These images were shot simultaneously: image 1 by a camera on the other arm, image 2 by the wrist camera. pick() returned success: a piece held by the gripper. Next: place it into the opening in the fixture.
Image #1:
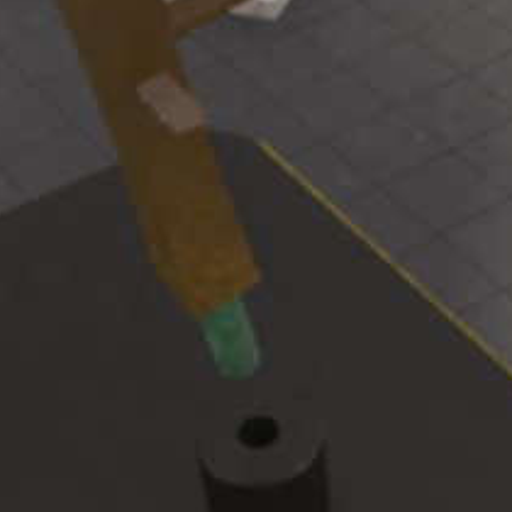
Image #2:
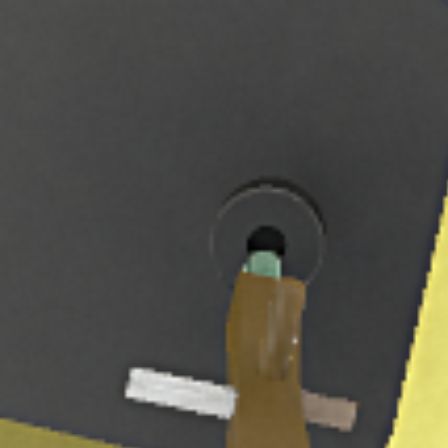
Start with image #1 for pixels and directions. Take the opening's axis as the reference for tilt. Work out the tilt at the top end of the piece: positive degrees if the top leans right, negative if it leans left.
-6.6°
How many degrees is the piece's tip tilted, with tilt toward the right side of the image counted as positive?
6.6°
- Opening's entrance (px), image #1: (258, 432)
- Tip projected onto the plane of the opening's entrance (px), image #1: (251, 439)
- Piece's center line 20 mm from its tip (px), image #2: (263, 336)
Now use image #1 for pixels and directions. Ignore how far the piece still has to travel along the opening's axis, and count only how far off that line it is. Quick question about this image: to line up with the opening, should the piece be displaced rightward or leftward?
It should be displaced rightward.
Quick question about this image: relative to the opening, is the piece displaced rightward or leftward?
It's displaced leftward.
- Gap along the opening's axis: 10.7 mm
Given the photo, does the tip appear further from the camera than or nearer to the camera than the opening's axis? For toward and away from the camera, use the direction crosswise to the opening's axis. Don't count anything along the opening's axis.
Nearer
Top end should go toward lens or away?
away
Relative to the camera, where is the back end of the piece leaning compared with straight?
Toward the camera
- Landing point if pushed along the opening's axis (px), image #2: (267, 254)
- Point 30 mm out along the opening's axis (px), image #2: (255, 285)
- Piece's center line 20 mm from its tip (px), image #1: (184, 209)
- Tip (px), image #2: (263, 268)
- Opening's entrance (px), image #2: (266, 244)
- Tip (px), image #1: (239, 360)
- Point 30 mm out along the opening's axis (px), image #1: (222, 179)
